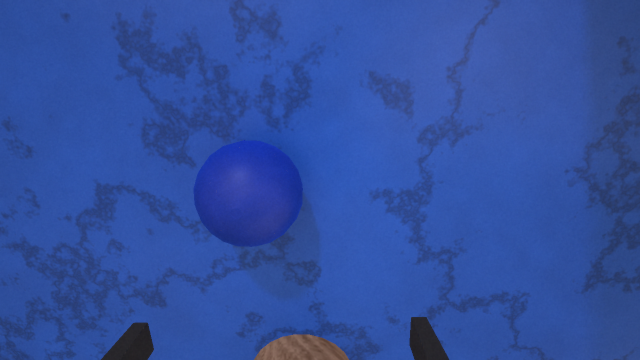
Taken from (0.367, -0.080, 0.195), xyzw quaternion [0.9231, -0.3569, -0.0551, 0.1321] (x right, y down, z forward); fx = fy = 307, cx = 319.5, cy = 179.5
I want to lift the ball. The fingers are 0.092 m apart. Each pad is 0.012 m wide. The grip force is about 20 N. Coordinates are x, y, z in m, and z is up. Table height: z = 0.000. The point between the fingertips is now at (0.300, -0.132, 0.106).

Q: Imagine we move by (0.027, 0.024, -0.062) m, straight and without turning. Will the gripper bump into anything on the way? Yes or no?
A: Yes

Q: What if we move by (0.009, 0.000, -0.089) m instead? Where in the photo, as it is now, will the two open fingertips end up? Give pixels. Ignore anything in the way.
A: (235, 219) and (382, 216)

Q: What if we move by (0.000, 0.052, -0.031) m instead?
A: (93, 203) and (312, 198)

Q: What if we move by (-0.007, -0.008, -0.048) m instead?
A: (205, 280) and (383, 276)

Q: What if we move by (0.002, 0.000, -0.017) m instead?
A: (176, 301) and (403, 296)

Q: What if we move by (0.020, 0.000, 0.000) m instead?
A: (188, 304) and (458, 298)
